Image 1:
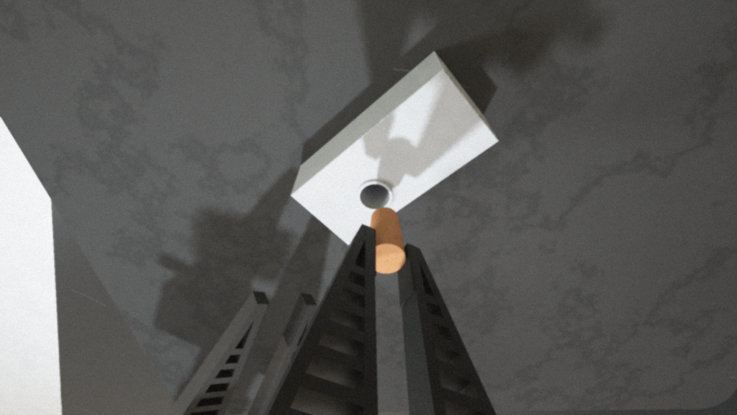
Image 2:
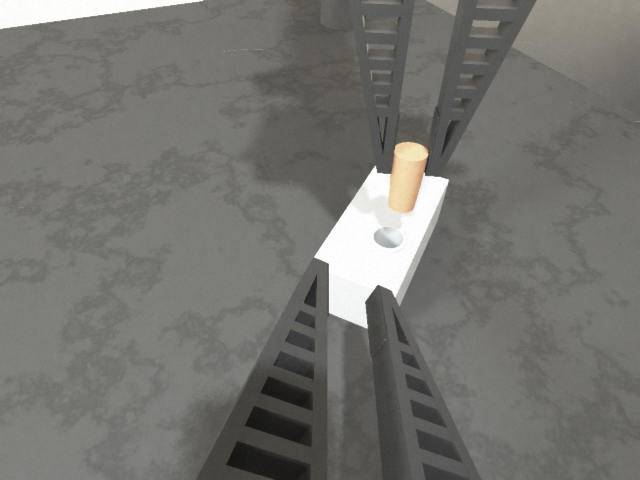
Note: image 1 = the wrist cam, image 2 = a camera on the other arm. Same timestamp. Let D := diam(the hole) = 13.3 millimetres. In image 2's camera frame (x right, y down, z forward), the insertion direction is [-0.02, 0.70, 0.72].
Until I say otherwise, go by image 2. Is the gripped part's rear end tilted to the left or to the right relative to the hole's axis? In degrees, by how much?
left, 1 deg
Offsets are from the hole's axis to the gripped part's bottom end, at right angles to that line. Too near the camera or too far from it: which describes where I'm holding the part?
Too far from it.
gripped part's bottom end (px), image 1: [384, 218]
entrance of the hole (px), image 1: [374, 196]
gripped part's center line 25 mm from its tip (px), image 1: [386, 257]
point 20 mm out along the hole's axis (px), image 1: [374, 223]
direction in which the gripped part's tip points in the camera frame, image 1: [0.02, -0.52, 0.85]
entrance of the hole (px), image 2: [388, 237]
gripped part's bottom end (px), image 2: [401, 204]
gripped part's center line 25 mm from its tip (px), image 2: [410, 153]
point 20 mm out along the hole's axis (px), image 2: [394, 203]
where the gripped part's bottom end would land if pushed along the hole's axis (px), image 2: [395, 234]
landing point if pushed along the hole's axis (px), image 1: [383, 195]
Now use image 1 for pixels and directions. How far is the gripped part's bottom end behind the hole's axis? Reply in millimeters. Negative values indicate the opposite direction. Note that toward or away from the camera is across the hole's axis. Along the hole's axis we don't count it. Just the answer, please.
-1
